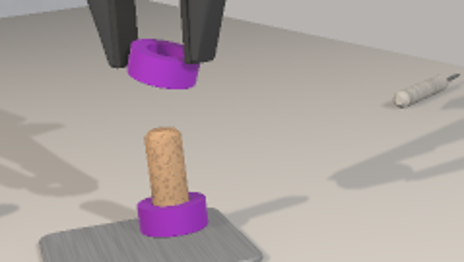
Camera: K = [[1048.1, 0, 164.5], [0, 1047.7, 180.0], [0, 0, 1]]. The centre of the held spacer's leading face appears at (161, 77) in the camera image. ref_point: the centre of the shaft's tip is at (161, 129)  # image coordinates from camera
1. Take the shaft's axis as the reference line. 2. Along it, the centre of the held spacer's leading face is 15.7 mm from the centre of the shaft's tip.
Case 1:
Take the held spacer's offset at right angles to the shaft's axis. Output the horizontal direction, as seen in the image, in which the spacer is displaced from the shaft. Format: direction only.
right
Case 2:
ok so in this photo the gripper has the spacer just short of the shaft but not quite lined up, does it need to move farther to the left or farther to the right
farther to the left
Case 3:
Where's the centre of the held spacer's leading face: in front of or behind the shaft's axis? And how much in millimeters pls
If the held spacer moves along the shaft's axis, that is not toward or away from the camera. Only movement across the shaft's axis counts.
Unclear from this view: somewhere between 9.0 mm in front and 6.0 mm behind. I'd look again from closer, or from another side.
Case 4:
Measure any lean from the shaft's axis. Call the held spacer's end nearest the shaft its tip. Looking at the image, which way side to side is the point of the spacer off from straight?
Left
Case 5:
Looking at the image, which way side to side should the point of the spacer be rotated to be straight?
Right
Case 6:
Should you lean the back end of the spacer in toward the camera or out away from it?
away
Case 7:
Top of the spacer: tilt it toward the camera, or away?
Away
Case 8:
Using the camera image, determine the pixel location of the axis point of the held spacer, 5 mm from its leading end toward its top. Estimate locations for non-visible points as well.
(164, 62)
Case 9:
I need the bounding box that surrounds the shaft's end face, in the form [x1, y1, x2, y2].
[149, 126, 174, 132]
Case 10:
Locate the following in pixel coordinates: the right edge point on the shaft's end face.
(174, 127)
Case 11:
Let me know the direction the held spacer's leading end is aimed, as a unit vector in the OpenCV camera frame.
[-0.18, 0.90, 0.39]
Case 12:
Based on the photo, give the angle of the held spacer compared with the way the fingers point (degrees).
21
